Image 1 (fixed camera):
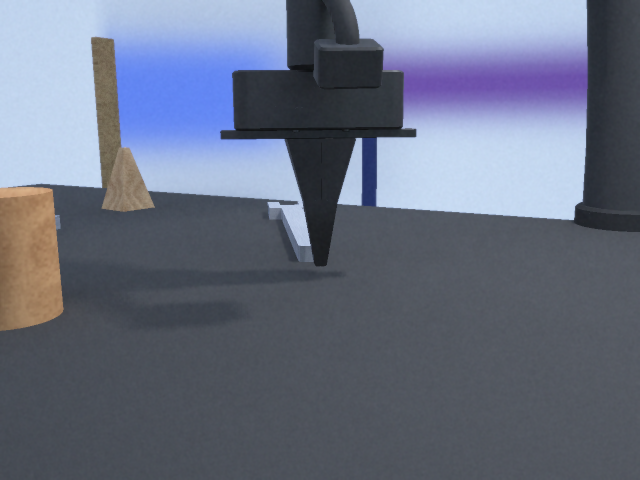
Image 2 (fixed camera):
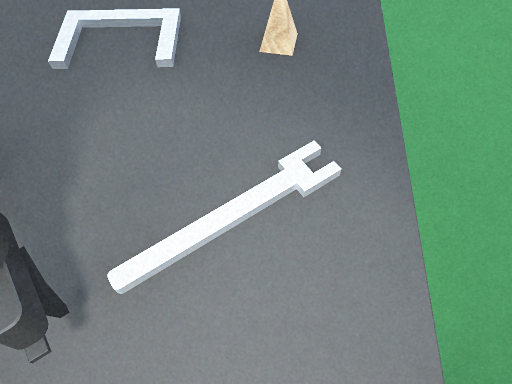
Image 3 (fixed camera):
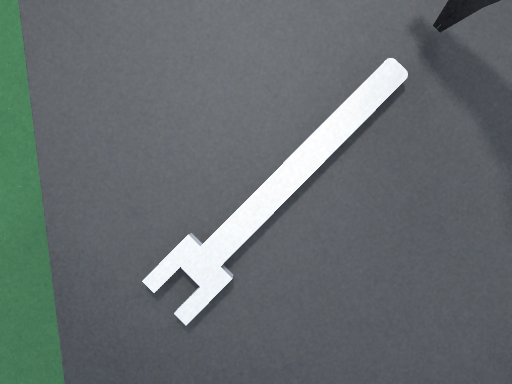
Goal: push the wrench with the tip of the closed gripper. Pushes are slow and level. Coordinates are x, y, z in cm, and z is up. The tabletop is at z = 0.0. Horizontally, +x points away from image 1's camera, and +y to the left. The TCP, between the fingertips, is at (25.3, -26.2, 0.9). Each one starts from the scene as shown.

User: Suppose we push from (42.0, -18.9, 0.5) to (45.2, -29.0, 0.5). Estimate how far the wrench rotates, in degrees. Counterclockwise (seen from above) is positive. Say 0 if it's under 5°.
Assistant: 29

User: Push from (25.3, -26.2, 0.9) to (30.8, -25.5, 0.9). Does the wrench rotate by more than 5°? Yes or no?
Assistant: No

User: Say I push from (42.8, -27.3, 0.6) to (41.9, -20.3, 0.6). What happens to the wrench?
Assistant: It slides, and turns clockwise by about 25° (seen from above).

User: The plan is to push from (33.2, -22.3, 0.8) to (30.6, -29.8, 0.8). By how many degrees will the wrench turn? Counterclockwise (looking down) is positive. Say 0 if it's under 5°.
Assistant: 16

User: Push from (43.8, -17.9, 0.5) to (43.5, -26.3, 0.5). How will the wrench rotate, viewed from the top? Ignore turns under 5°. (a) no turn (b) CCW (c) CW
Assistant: b
